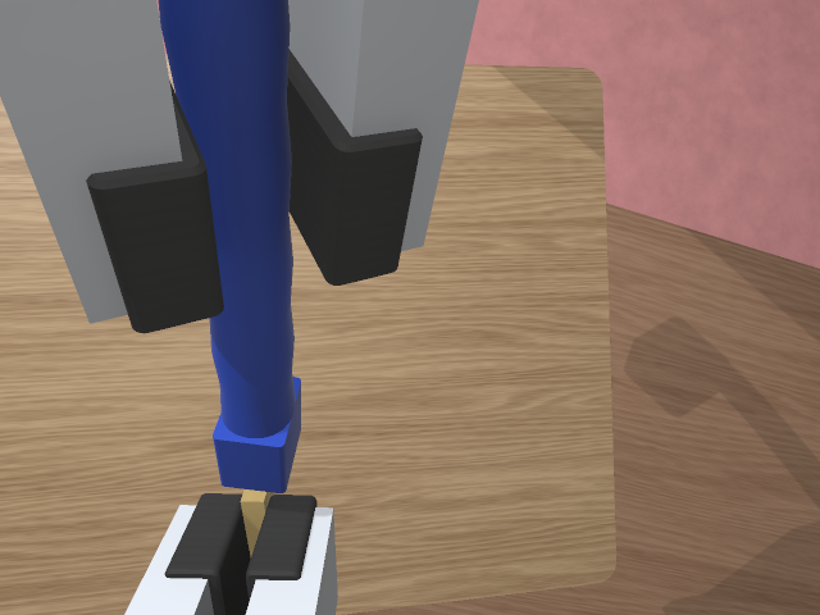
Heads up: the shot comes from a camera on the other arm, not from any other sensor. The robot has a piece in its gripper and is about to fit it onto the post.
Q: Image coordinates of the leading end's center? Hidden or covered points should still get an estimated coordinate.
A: (263, 455)

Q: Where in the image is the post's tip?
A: (256, 486)

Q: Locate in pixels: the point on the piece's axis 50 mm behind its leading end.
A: (243, 217)

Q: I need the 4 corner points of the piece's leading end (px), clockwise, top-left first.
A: (242, 419), (302, 426), (285, 495), (219, 487)

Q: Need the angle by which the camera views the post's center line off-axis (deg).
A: 44.7 degrees

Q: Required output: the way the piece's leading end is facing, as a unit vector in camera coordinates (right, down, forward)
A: [-0.12, 0.73, 0.67]

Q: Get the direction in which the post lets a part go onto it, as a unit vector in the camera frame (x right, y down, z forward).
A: [-0.01, 0.87, 0.49]

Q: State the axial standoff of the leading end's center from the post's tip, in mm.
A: 10.0 mm

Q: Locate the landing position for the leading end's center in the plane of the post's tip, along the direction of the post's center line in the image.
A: (269, 496)

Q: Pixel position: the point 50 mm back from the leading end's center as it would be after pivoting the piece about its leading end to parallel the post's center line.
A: (221, 174)

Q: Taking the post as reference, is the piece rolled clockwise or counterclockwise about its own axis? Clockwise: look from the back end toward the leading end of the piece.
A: clockwise

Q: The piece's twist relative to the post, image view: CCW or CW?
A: CW

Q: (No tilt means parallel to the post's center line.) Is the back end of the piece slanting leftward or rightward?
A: It slants rightward.

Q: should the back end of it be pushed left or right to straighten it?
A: left

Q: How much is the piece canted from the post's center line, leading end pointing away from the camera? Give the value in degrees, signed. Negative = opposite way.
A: 14.4

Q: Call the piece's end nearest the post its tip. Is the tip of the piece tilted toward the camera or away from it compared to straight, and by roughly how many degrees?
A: Away from the camera, 14.4°

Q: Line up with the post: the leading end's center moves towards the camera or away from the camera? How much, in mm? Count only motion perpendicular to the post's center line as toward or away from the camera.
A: away, 3.0 mm

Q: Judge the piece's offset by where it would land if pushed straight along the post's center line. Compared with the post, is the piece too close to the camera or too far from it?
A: Too close

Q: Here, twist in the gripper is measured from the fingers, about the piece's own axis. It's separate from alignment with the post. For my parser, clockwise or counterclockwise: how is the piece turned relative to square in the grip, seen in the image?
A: clockwise

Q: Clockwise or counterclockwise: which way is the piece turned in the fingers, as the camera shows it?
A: clockwise
